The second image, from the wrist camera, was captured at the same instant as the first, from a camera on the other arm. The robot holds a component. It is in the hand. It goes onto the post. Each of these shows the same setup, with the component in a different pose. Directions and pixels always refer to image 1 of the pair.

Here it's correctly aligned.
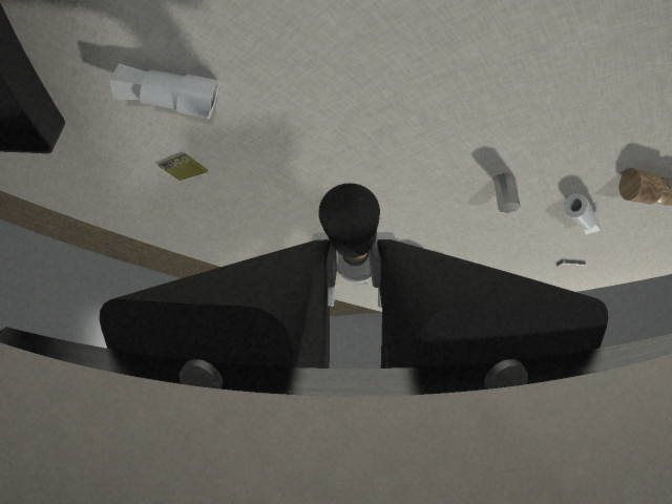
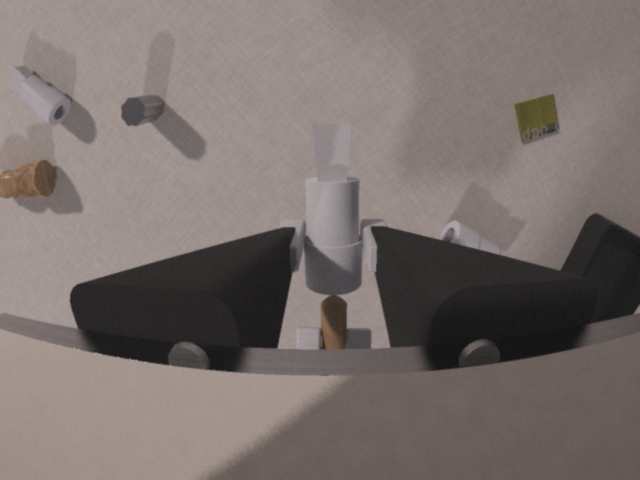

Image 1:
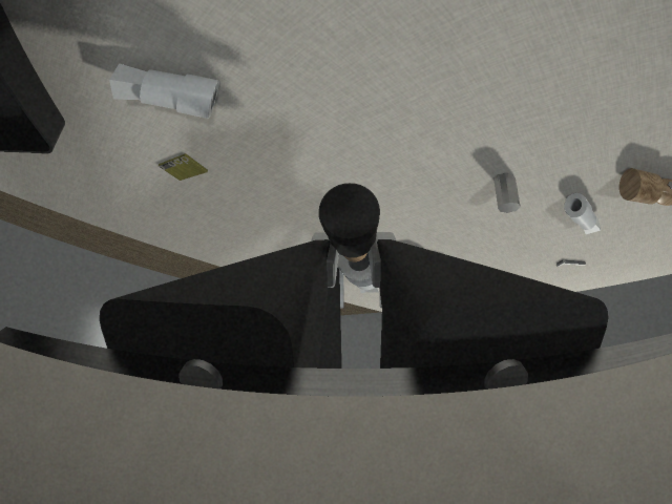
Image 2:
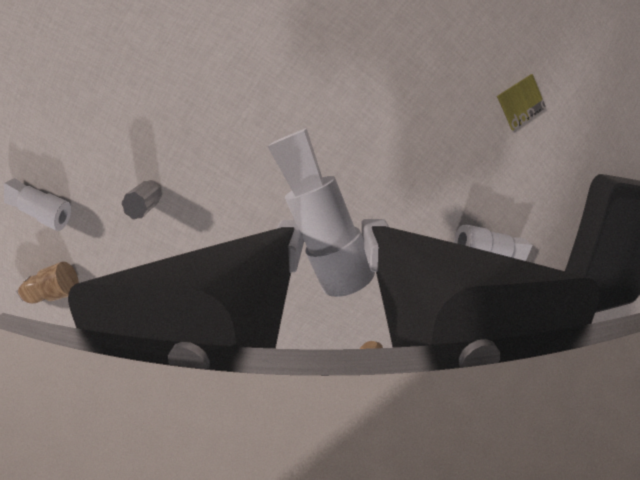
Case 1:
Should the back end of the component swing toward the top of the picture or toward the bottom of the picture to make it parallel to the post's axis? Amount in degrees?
4 degrees up

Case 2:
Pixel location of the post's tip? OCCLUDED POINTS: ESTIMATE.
(354,250)

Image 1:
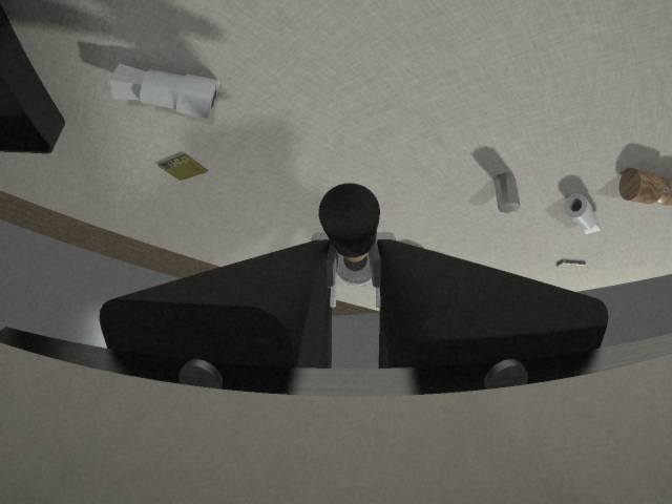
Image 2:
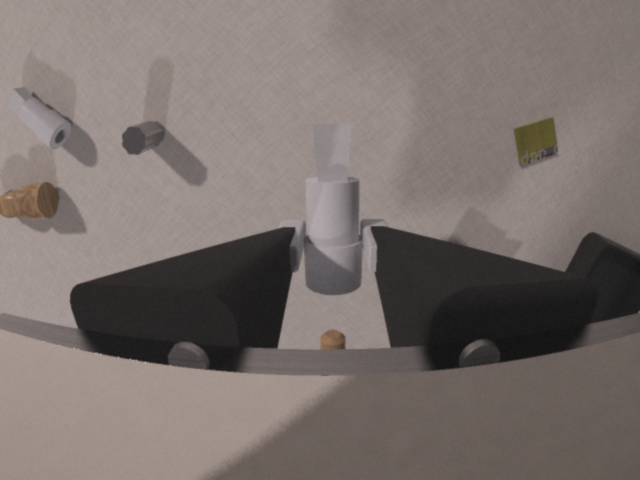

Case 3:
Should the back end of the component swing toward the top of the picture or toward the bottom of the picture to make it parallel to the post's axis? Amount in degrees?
0 degrees

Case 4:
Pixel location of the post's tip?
(354,250)

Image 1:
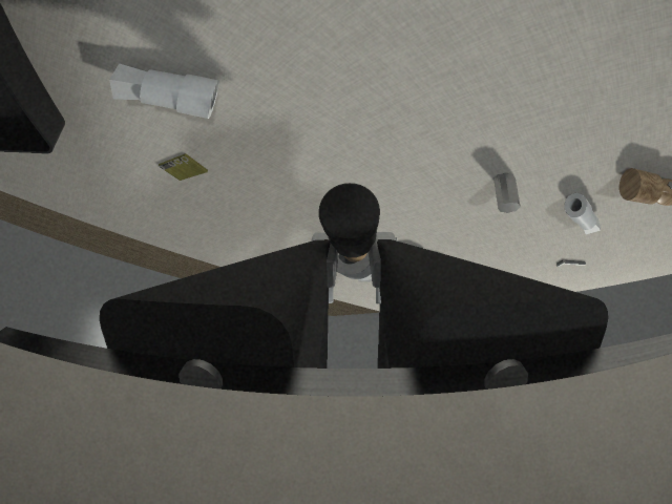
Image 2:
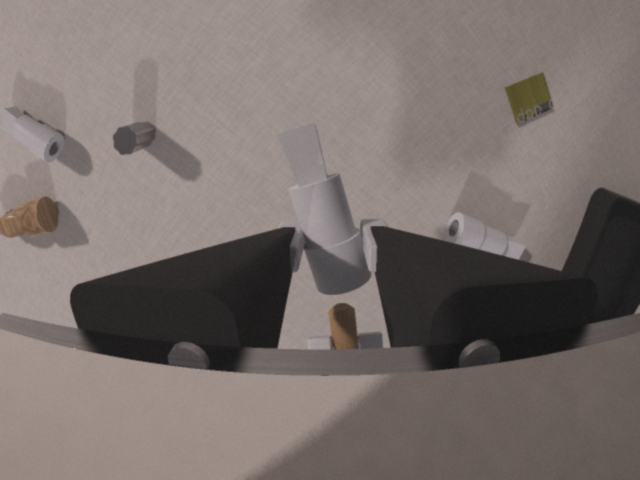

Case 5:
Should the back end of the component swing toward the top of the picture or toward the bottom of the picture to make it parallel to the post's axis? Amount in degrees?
0 degrees

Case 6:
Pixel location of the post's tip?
(354,250)

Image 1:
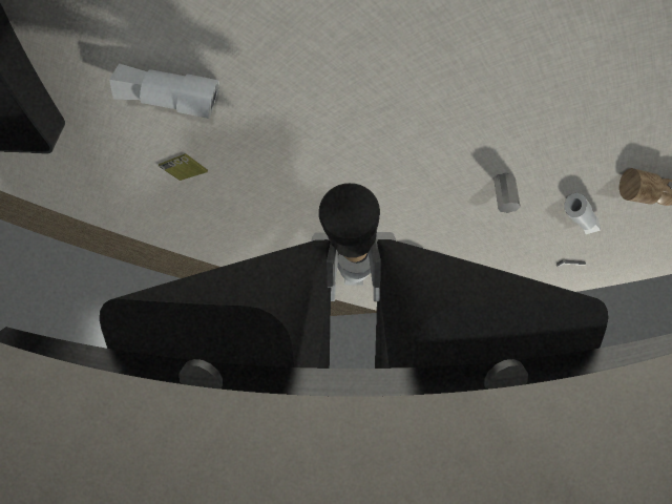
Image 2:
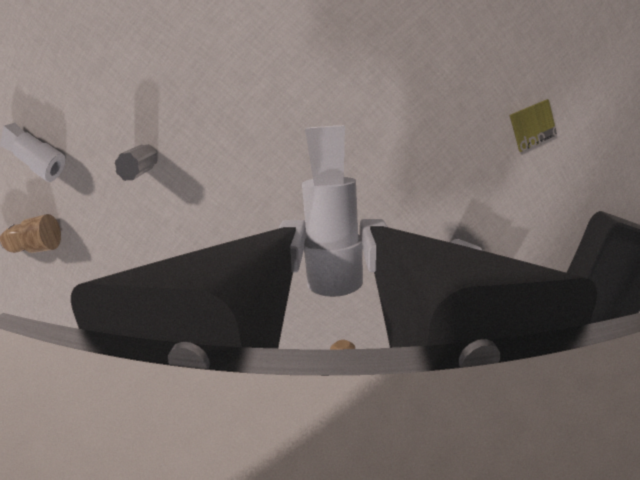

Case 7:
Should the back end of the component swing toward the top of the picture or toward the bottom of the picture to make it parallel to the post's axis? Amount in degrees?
3 degrees up

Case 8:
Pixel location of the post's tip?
(354,250)
